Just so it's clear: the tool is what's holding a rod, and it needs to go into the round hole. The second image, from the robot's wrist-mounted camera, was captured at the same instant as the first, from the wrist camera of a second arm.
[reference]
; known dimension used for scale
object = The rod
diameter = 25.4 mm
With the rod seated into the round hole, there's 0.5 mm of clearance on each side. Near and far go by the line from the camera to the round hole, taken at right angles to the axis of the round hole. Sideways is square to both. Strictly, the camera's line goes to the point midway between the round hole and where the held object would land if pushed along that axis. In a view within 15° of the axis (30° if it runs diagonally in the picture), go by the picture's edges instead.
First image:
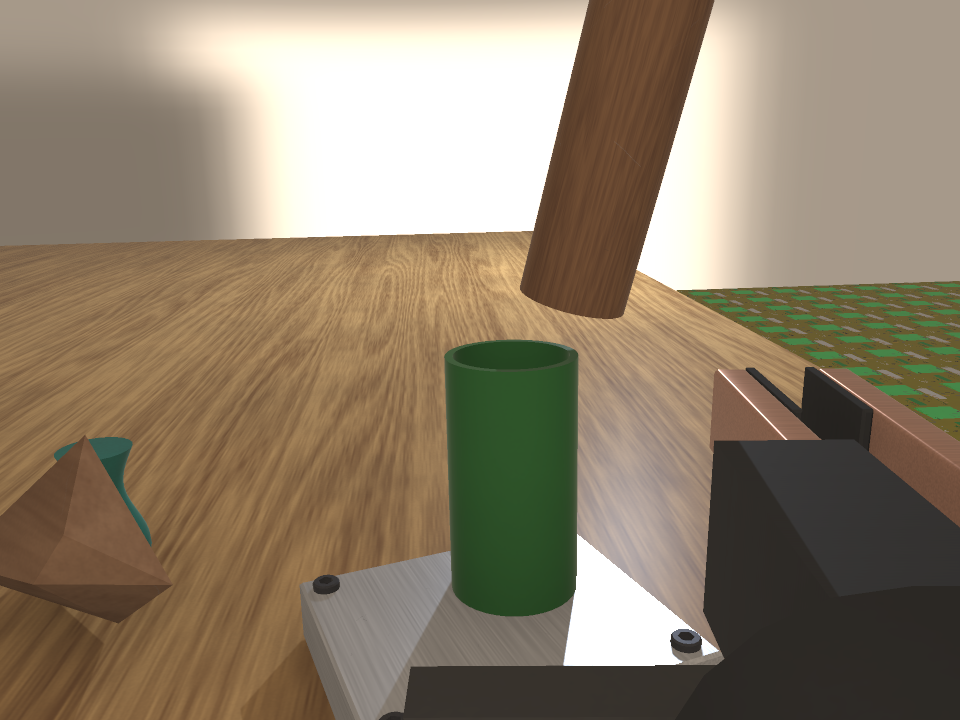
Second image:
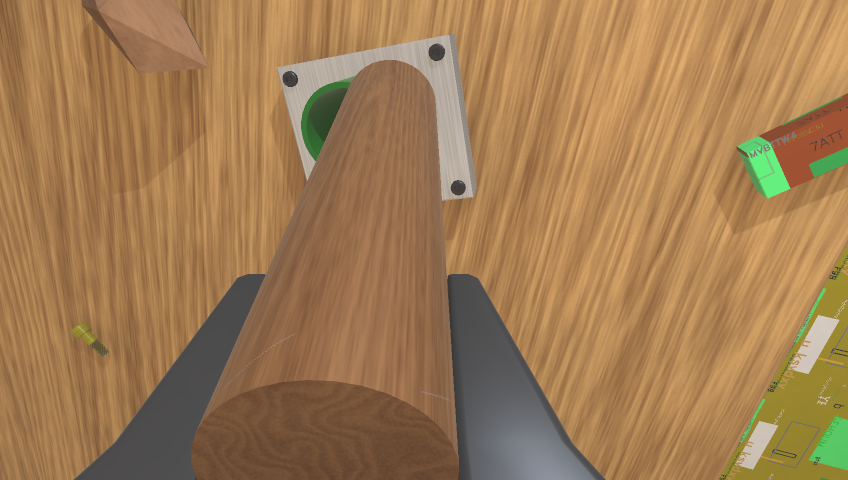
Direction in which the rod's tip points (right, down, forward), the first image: [-0.21, 0.92, 0.33]
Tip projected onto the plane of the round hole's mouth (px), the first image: (571, 339)
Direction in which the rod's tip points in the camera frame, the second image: [0.00, -0.53, 0.85]
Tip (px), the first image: (571, 299)
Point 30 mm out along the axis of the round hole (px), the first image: (509, 219)
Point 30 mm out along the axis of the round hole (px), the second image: (306, 153)
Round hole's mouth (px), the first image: (511, 354)
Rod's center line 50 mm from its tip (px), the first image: (629, 83)

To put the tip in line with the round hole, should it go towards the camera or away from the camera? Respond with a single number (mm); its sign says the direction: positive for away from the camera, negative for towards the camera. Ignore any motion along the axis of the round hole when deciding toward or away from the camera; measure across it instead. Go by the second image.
20.2

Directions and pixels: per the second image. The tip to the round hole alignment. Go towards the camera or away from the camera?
Away
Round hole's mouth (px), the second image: (345, 131)

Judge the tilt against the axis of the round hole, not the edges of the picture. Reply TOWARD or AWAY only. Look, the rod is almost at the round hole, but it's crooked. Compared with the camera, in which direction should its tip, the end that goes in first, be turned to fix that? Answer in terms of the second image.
TOWARD

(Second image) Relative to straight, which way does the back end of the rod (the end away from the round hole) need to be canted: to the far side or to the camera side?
Far side
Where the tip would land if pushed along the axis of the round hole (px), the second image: (399, 101)
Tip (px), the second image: (391, 106)

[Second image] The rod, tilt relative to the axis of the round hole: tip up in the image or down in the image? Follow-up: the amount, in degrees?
Up, 13.5°
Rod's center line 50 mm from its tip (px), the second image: (377, 182)

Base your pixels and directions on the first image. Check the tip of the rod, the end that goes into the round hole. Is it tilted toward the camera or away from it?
Away from it

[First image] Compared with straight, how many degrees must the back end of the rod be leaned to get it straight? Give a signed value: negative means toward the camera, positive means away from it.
+5.0°

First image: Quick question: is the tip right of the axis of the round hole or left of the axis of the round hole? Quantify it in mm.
Right, 14.0 mm

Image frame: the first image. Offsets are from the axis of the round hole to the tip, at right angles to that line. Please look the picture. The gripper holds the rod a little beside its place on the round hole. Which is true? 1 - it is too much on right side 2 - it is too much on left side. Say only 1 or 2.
1
